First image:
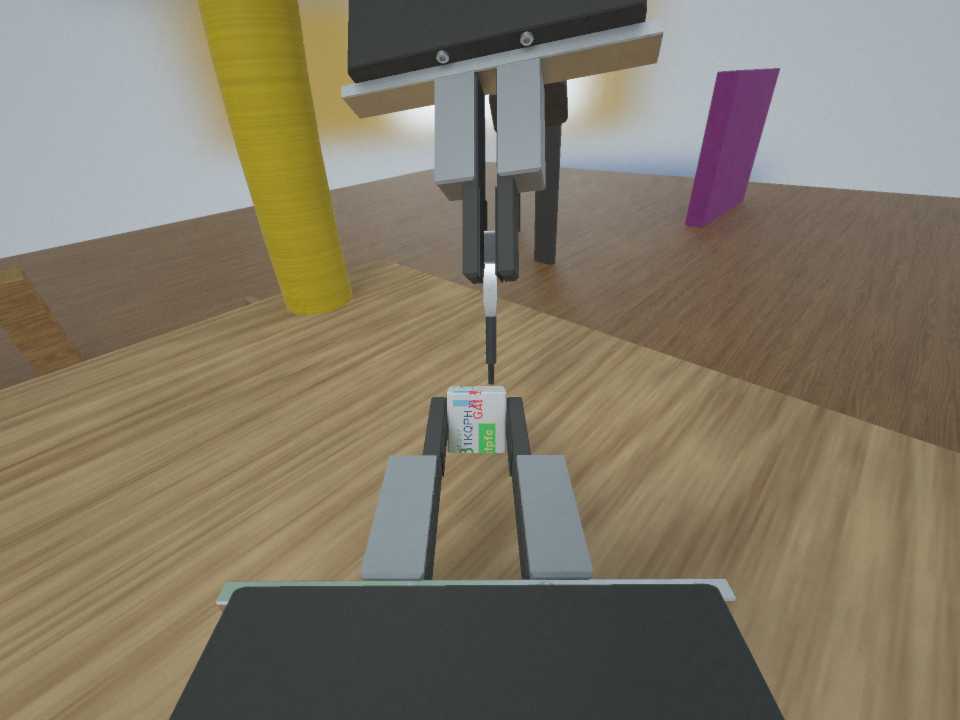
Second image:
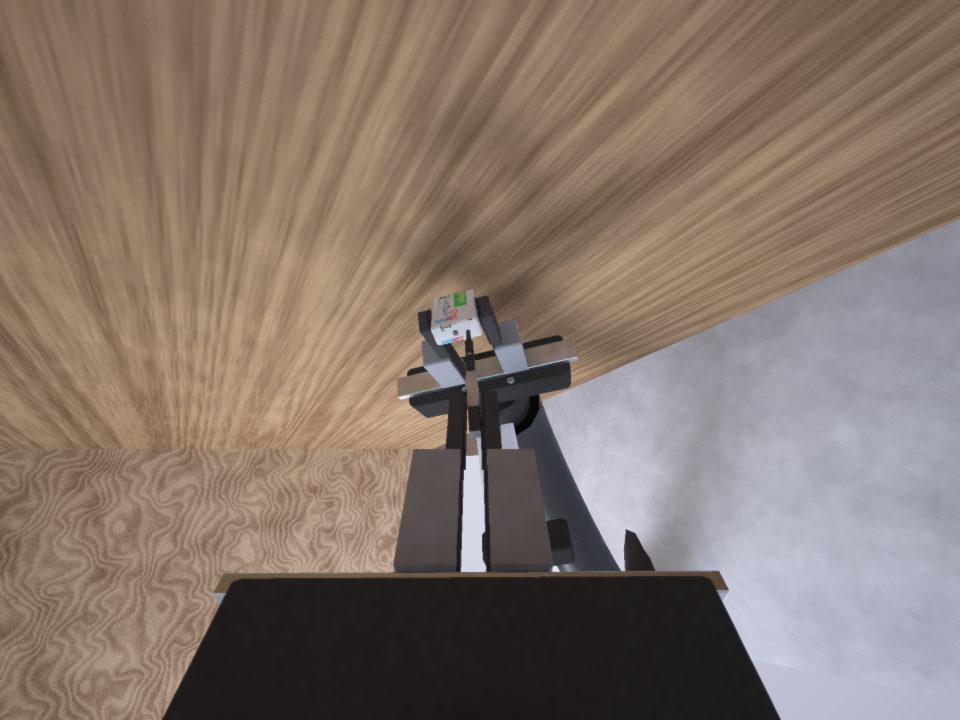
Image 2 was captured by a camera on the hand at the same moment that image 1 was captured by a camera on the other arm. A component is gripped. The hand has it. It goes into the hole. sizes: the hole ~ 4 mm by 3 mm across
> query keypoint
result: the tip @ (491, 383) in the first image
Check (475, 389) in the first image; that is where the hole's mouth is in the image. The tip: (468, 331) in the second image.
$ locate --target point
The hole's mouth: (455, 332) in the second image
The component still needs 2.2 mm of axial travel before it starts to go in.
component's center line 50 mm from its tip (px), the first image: (490, 264)
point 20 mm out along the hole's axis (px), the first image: (475, 342)
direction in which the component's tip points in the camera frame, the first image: [0.01, 0.98, 0.20]
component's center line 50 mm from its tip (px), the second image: (473, 409)
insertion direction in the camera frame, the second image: [-0.06, -0.69, 0.72]
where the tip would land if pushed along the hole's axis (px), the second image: (468, 329)
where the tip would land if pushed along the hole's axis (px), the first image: (491, 388)
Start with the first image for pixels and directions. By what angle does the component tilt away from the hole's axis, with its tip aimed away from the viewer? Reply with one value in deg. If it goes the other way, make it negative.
3
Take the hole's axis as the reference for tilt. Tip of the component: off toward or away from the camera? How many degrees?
Away, 3°
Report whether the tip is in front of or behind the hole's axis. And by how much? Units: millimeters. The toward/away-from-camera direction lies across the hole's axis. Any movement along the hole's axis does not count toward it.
behind, 0.6 mm
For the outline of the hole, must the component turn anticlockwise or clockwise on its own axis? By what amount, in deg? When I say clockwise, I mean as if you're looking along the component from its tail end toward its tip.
Unclear from this view: probably between 5 degrees clockwise and 40 degrees anticlockwise. A closer look or another angle would help.
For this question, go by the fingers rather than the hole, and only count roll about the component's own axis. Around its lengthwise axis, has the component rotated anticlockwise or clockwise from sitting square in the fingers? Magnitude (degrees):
Hard to tell from this view: somewhere between 10 degrees clockwise and 35 degrees anticlockwise. A closer look or another angle would help.
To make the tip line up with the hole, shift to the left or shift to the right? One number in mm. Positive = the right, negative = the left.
-6.9
